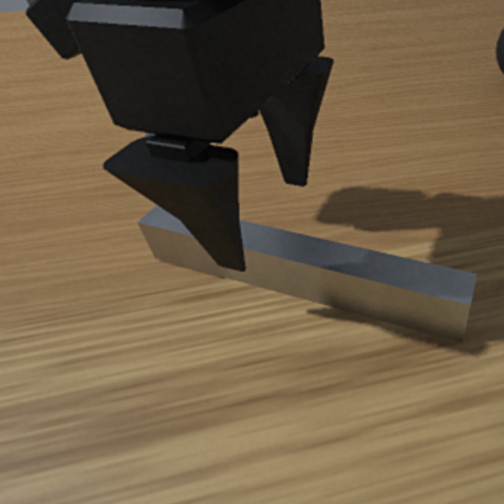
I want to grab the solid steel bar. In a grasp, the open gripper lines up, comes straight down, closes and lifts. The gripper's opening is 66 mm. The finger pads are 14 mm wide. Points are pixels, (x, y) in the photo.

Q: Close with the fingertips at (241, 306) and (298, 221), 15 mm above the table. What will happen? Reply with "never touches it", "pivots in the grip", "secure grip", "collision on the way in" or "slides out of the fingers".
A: secure grip
